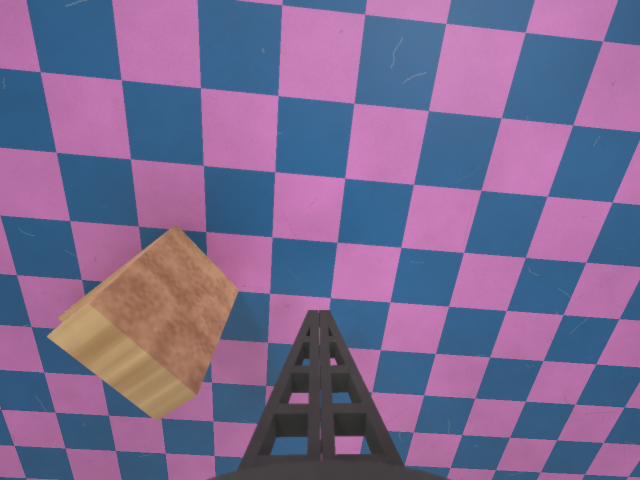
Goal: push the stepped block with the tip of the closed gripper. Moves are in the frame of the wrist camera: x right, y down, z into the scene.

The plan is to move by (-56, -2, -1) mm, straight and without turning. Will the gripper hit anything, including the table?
Yes.
